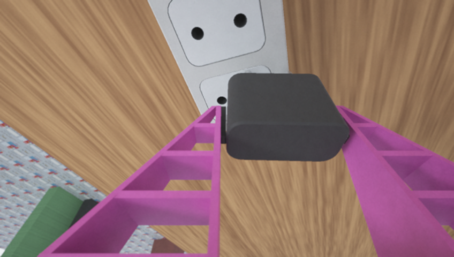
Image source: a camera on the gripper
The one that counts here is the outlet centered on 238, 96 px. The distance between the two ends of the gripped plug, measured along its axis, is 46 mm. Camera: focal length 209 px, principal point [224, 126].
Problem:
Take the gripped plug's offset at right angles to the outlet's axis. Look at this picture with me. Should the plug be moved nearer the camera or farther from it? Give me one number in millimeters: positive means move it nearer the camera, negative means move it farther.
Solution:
-11.1 mm
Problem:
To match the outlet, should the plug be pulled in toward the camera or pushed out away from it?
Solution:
Pushed out
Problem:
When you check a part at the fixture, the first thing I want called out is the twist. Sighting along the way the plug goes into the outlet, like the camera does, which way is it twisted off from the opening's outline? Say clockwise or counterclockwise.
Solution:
clockwise
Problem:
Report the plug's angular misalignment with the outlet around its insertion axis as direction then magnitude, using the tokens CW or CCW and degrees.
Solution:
CW 16
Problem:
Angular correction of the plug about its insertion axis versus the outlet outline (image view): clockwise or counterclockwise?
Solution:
counterclockwise
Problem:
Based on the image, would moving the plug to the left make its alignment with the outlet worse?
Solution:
No
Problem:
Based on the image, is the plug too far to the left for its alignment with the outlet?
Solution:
No
